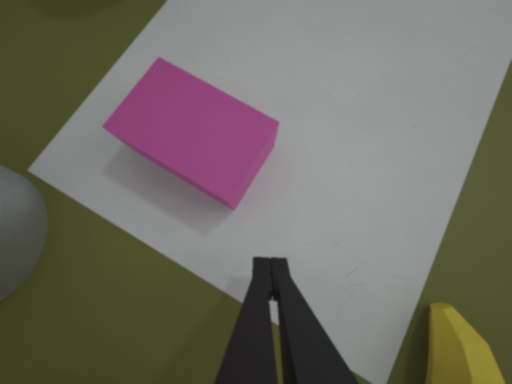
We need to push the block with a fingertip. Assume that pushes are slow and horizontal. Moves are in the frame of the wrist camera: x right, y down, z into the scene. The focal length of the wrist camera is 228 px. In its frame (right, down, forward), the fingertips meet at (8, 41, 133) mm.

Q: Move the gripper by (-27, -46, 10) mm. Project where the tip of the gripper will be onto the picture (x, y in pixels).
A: (225, 183)

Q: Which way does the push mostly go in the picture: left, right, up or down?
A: up

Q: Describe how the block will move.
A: It slides along with almost no turn.

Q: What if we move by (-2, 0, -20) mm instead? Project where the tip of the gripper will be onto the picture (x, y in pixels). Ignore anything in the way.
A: (268, 274)

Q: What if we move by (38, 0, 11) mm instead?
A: (328, 256)
